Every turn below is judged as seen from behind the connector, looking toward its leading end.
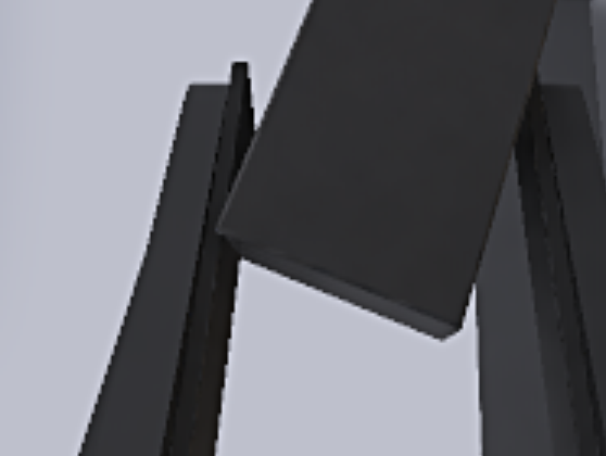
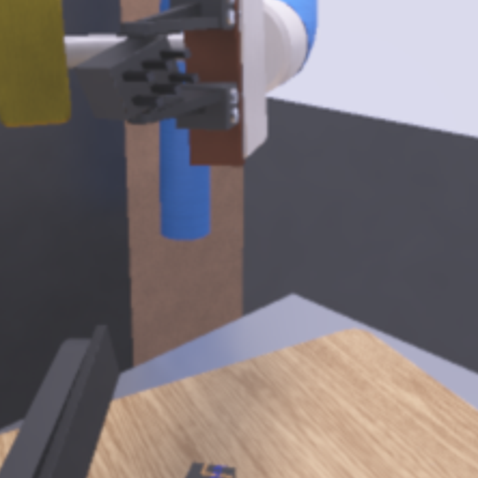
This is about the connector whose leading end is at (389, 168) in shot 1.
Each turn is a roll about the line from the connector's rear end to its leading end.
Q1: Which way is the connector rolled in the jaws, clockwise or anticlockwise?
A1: clockwise
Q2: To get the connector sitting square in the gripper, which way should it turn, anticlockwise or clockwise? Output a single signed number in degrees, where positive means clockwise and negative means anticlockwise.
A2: -20
